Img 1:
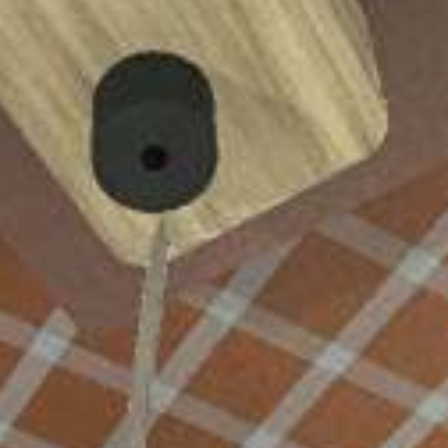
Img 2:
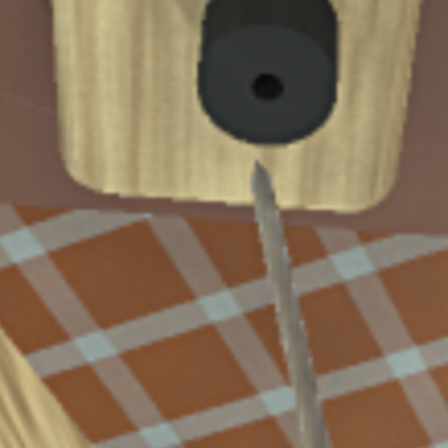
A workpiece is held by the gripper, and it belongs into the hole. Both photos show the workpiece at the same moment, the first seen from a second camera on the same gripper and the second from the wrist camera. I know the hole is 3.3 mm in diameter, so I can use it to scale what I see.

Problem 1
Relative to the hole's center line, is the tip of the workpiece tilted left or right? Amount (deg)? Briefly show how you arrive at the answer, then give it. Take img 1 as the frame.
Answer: Tip at (162, 222)
30 mm back along its center line: (135, 434)
If it were straight, that would be at (169, 406)
The difference has a component of 35.4 px left
At about 10.45 px/mm, that's 35.4 / 10.45 = 3.4 mm
Its rear end leans asin(3.4 / 30) = 7° that way, so its tip points right
Answer: right, 7°

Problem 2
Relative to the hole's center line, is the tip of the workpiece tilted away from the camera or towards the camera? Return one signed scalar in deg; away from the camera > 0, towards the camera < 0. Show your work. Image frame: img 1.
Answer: Tip at (162, 222)
30 mm back along its center line: (135, 434)
If it were straight, that would be at (169, 406)
The difference has a component of 29.4 px away from the camera
At about 7.84 px/mm, that's 29.4 / 7.84 = 3.8 mm
Its rear end leans asin(3.8 / 30) = 7° that way, so its tip points towards the camera
Answer: -7
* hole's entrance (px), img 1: (154, 158)
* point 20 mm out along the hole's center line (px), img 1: (158, 263)
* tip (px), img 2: (256, 162)
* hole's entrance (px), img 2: (267, 87)
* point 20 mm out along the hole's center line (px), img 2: (259, 210)
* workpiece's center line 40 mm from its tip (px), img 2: (316, 442)
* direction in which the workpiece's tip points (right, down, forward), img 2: [-0.16, -0.72, 0.67]
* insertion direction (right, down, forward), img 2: [0.00, -0.76, 0.65]
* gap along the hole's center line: 12.9 mm
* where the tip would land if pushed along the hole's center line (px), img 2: (261, 85)
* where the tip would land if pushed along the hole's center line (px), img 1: (160, 157)
